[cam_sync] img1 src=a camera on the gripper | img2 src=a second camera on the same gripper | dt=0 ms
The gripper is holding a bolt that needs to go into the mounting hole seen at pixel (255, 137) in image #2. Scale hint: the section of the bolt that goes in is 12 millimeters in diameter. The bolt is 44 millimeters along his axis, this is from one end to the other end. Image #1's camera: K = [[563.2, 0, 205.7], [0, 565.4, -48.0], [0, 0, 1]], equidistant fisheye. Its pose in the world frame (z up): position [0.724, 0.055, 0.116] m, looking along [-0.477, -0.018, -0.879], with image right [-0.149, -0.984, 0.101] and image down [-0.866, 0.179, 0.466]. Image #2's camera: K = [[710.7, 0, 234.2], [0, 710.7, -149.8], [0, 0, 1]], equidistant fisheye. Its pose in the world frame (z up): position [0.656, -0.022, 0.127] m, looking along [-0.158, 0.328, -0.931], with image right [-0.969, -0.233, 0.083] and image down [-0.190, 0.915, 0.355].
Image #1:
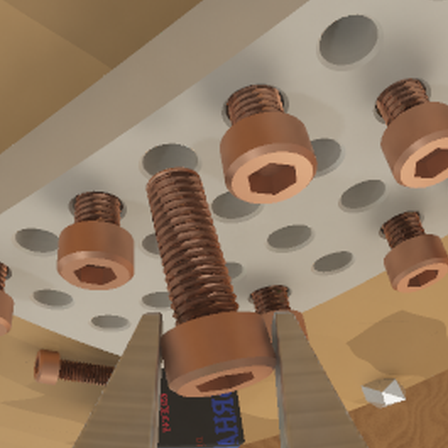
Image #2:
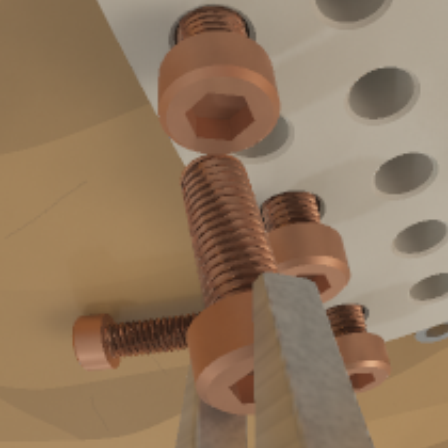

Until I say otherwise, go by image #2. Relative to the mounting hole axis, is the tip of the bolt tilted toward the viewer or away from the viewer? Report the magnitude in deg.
away, 5°
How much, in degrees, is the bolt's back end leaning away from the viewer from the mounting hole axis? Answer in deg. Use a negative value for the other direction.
-5
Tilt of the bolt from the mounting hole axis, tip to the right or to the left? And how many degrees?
left, 6°
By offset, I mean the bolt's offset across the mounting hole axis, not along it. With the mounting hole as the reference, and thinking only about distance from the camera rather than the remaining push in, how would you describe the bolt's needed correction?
Further from the camera
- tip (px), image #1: [173, 183]
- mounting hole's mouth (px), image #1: [170, 165]
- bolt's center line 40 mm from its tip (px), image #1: [219, 360]
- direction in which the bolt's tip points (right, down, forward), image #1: [-0.23, -0.51, 0.83]
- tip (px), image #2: [213, 176]
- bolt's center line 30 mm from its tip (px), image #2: [247, 306]
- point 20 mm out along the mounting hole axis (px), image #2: [268, 214]
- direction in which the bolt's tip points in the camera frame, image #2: [-0.18, -0.26, 0.95]
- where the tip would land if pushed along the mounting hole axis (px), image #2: [208, 125]
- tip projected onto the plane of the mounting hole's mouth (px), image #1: [169, 136]
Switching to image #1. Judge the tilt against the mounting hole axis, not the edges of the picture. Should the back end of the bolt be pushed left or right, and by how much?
Left, 7°
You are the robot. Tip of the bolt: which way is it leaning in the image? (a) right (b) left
b
